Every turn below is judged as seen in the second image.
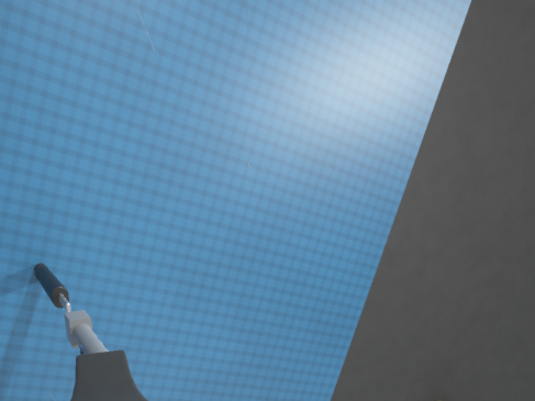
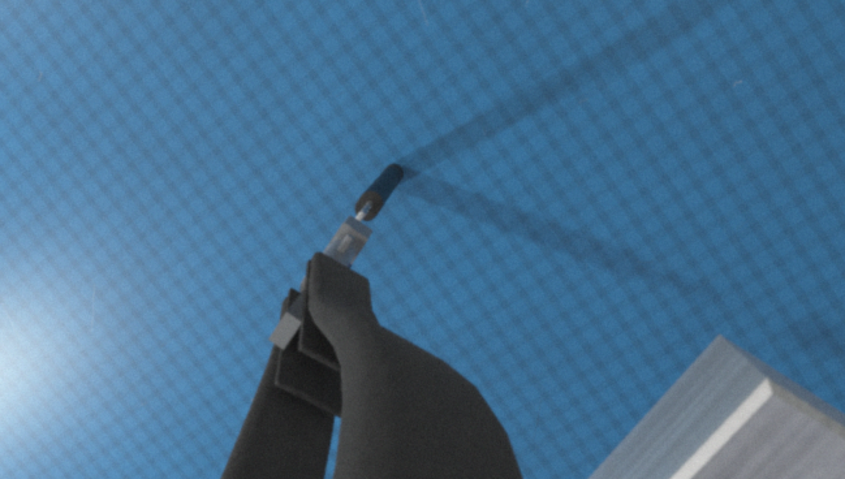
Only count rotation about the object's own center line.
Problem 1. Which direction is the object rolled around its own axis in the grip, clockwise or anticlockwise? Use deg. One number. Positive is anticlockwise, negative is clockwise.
0

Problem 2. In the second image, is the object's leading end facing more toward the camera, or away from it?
Away

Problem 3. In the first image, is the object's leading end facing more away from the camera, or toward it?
Away
